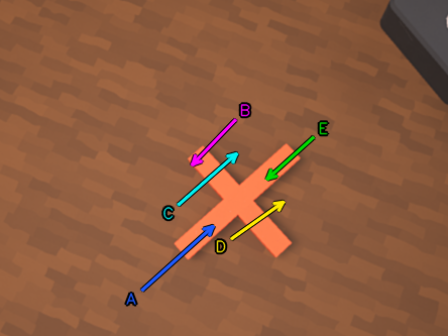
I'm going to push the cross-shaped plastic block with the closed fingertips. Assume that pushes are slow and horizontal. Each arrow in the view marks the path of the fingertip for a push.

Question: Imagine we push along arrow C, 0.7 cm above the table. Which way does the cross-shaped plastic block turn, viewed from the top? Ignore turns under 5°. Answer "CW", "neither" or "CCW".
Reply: CW
